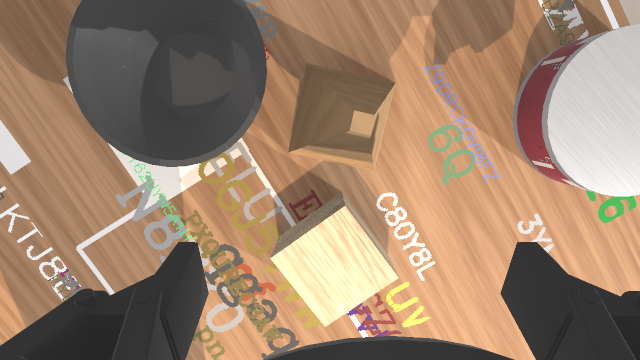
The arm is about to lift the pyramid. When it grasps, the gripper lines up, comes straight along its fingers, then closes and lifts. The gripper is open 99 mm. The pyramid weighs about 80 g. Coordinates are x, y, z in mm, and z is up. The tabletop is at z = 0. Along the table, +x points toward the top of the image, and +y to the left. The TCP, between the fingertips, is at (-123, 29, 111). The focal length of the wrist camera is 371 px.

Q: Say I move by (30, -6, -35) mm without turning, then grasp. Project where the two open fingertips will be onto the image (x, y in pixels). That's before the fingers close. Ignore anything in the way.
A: (241, 162) and (487, 162)

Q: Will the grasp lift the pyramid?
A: Yes.

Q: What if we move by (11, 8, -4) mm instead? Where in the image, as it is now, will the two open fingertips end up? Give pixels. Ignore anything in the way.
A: (181, 232) and (480, 232)
